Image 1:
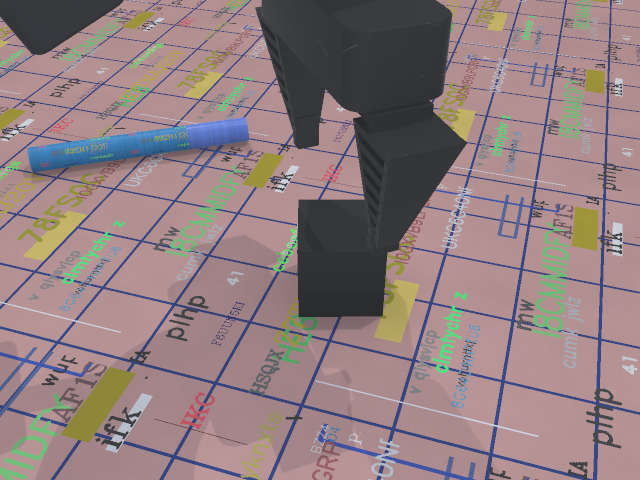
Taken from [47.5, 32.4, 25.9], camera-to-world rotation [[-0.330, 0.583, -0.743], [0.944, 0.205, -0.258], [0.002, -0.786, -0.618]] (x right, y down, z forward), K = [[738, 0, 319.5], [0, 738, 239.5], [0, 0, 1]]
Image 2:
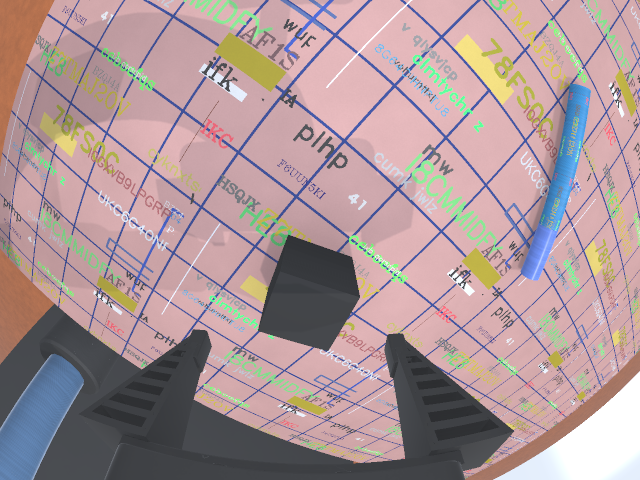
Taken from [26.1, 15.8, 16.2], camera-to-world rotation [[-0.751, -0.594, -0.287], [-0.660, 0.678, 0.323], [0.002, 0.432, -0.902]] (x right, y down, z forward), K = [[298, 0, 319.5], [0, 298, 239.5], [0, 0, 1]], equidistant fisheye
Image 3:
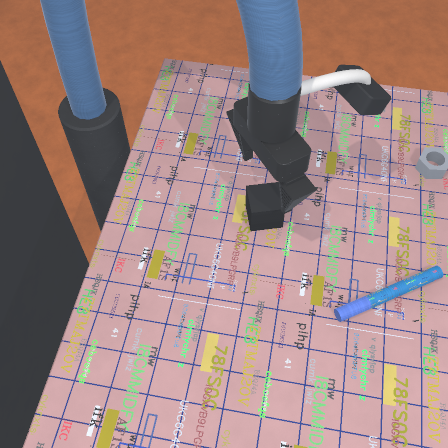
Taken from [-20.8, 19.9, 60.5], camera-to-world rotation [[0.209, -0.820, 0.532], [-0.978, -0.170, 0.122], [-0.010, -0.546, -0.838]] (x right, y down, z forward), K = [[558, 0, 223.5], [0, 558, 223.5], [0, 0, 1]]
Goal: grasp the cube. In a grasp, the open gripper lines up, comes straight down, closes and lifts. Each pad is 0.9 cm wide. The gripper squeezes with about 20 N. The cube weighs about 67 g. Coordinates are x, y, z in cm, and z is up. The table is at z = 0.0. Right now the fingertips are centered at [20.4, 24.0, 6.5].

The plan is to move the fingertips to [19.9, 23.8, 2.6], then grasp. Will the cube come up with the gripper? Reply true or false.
true

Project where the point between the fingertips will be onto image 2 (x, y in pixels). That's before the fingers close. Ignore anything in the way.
[308, 296]

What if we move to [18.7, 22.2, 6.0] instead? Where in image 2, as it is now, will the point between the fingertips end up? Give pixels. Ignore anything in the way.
[348, 333]

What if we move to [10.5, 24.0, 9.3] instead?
[430, 446]
